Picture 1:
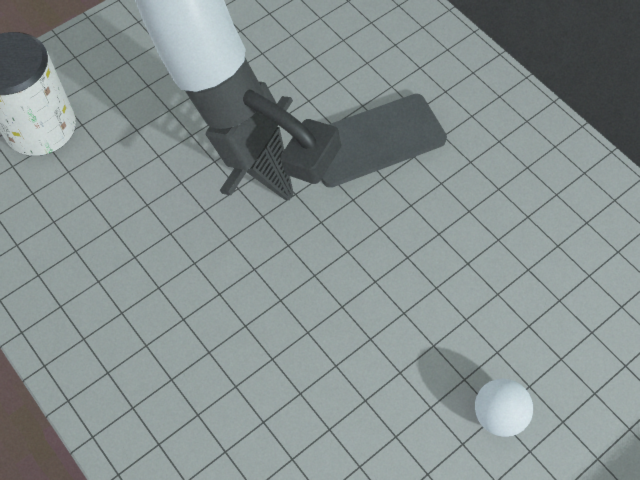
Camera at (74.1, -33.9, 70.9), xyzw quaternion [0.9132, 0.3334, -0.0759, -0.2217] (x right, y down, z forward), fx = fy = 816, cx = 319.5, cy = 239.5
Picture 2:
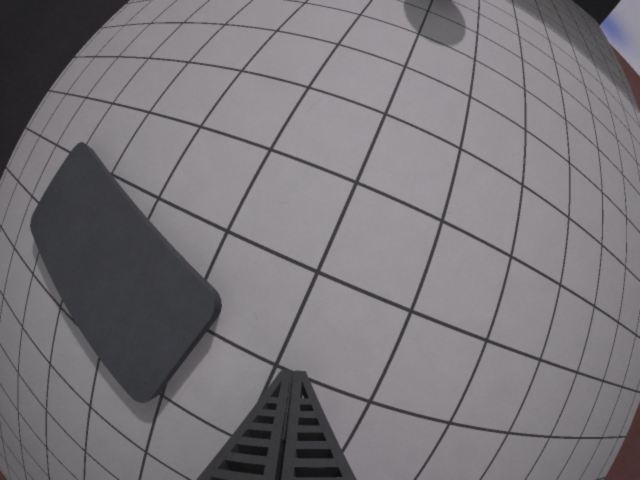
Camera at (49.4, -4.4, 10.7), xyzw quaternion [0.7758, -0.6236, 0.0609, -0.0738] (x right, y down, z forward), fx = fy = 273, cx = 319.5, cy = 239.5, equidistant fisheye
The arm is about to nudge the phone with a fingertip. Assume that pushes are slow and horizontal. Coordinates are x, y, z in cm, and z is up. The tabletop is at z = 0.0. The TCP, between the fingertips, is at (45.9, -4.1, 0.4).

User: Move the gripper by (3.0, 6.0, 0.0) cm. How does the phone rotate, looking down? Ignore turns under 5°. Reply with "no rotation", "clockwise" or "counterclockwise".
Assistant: counterclockwise
